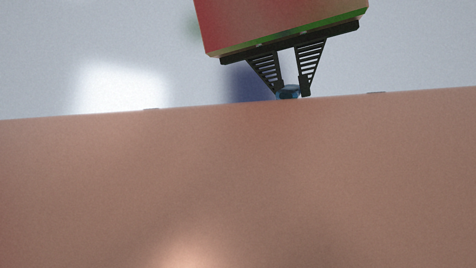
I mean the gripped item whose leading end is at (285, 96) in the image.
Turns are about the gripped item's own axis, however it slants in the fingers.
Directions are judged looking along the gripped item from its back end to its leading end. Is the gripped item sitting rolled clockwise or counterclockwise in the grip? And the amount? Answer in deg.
counterclockwise, 19 degrees
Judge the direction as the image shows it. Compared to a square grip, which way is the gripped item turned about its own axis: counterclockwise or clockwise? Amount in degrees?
clockwise, 19 degrees
